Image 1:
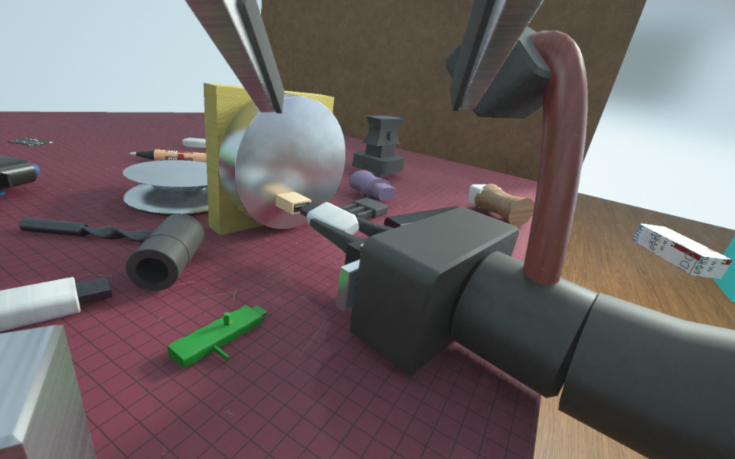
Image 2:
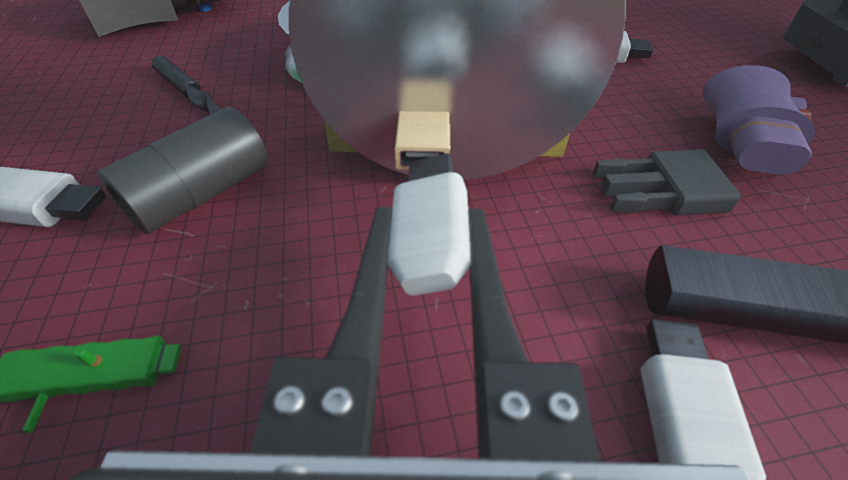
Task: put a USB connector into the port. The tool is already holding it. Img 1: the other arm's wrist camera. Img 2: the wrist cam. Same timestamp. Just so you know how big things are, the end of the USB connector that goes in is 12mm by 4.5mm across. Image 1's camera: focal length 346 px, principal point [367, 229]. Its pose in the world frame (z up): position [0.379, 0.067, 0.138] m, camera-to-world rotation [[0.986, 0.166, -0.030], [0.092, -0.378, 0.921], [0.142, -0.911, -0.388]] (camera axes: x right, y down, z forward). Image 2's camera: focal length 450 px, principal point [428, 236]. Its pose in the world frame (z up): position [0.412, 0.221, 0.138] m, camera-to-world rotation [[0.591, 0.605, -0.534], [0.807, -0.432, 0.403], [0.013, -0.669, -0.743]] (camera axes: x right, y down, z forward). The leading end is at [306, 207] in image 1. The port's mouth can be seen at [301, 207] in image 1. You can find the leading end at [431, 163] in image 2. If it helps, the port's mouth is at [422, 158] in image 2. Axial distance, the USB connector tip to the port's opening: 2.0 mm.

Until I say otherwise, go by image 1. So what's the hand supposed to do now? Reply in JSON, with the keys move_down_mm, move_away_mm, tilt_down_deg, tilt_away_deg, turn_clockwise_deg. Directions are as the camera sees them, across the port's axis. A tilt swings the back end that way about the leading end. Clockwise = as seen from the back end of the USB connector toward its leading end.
{"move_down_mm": 1.4, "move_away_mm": -2.1, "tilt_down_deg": 0, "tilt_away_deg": 0, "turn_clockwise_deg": 19}
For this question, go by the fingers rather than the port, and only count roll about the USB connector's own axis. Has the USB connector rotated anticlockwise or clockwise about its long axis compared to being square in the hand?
Anticlockwise
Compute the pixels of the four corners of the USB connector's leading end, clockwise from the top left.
[298, 208], [312, 200], [314, 206], [300, 214]
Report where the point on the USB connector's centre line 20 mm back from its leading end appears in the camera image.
[326, 217]
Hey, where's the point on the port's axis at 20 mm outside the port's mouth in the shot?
[321, 217]
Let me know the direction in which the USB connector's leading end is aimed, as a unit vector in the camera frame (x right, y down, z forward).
[-0.73, -0.36, 0.58]
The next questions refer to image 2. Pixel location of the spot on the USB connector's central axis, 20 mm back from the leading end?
[429, 211]
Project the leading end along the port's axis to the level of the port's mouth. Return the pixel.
[431, 158]
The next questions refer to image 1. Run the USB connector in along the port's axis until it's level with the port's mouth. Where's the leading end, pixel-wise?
[304, 206]
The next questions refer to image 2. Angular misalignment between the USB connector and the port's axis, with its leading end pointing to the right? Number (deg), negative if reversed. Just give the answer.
0
